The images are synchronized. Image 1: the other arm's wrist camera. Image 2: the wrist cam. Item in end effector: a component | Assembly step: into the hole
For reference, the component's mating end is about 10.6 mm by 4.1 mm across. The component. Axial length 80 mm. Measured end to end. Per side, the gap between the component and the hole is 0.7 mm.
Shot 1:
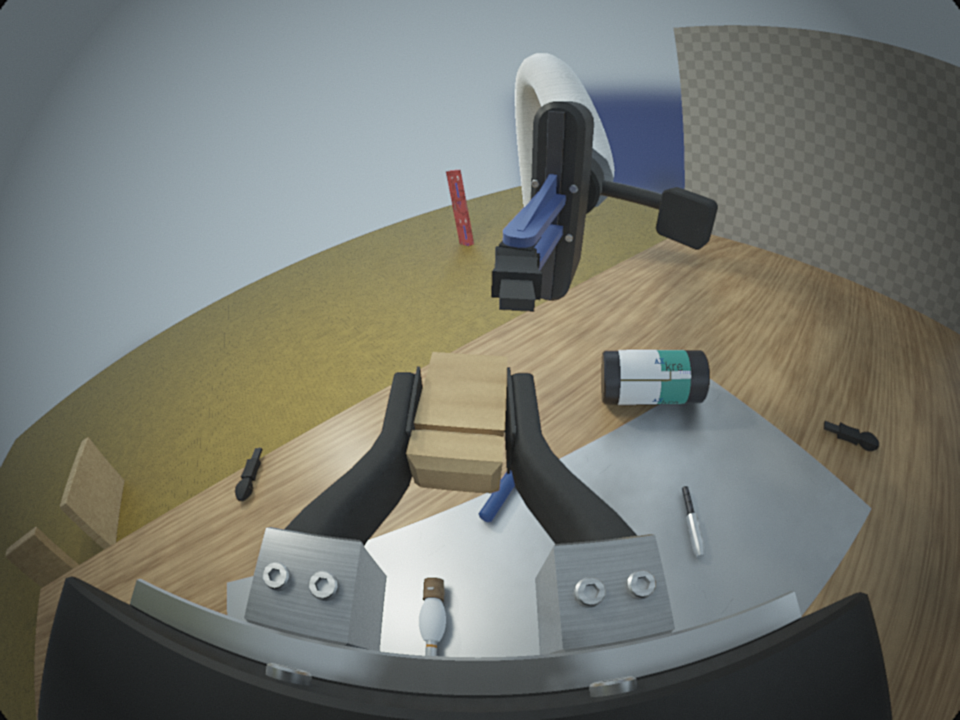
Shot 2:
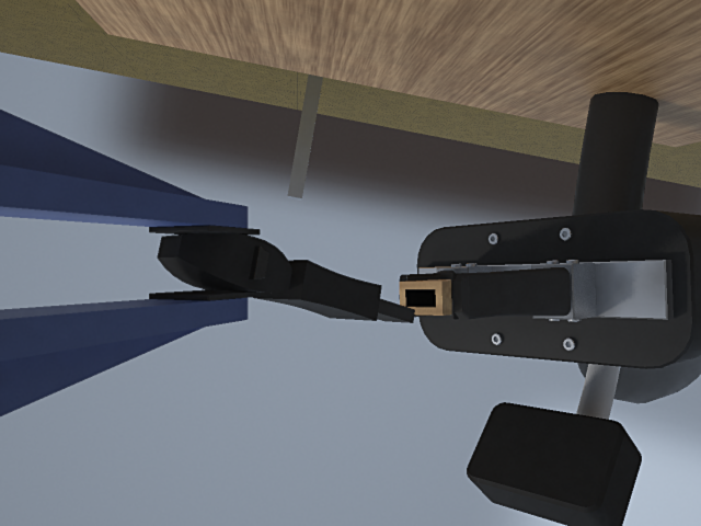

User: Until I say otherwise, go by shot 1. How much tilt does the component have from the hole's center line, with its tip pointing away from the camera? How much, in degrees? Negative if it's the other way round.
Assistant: -14
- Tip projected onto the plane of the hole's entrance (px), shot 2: (448, 310)
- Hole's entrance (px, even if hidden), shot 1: (469, 371)
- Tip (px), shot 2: (400, 315)

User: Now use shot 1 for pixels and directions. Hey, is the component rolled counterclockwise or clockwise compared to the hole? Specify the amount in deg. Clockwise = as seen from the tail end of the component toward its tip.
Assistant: Clockwise, 1°
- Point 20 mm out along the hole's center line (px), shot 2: (382, 301)
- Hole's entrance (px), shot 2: (420, 298)

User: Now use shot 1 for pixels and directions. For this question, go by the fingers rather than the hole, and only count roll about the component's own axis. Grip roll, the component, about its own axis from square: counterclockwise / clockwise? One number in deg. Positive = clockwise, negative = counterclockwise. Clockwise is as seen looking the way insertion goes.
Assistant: -1
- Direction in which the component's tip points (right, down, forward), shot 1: [-0.08, 0.46, -0.89]
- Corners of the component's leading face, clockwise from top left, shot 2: (388, 308), (415, 310), (413, 323), (386, 321)
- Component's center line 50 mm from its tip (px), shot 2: (277, 278)
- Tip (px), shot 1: (517, 304)
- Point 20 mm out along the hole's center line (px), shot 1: (476, 324)

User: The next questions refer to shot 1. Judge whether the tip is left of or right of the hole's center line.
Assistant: Right

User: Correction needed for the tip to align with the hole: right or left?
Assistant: Left
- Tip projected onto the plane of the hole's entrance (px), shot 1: (516, 362)

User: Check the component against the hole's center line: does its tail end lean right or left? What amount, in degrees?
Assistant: Right, 1°

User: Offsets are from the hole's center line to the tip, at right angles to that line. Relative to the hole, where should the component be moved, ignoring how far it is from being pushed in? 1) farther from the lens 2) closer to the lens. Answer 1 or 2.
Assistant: 1

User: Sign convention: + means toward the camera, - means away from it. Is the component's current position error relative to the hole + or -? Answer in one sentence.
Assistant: The error is +.
